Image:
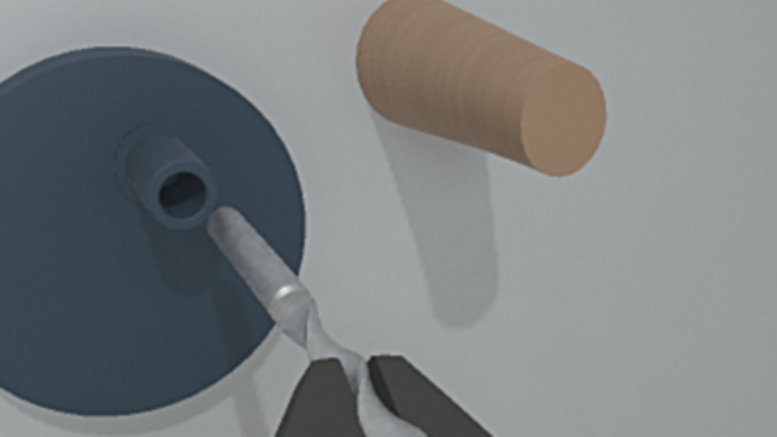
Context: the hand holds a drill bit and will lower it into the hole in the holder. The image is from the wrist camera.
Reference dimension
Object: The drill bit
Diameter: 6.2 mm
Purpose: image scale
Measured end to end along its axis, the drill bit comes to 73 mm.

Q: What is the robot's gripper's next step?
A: Move the drill bit 0.74 cm left and 0.45 cm up in the image. Then push it straight in.
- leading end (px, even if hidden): [223, 222]
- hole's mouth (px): [183, 196]
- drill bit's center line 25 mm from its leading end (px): [273, 283]
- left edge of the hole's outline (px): [159, 196]
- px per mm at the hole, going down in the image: 5.7
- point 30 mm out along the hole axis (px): [239, 267]
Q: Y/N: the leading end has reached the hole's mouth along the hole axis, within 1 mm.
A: yes
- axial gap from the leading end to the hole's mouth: 0.01 cm
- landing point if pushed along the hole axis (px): [223, 222]
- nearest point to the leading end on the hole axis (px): [183, 196]
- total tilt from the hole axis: 0°
